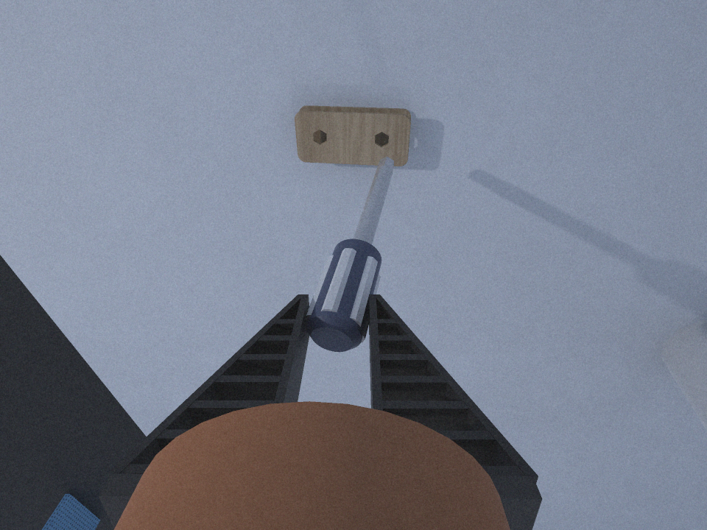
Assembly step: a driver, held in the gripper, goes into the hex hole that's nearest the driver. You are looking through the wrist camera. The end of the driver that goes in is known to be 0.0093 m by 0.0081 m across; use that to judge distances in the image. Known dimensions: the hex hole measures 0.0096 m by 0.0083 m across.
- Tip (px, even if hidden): (387, 163)
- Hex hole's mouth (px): (381, 139)
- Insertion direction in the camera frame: [0.12, -0.59, 0.80]
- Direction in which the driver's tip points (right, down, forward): [0.22, -0.71, 0.67]
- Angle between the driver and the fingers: 23 deg
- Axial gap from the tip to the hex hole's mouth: 21.4 mm
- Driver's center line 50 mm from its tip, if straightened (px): (381, 204)
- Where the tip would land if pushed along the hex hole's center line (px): (389, 149)

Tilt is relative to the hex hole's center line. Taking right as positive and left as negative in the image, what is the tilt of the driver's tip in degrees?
5°

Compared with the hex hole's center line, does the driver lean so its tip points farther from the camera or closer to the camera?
Closer

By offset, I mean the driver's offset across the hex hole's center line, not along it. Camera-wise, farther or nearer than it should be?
Farther

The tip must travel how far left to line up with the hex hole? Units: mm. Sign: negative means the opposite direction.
5.3

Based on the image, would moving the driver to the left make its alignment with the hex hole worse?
No
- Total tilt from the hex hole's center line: 12 deg
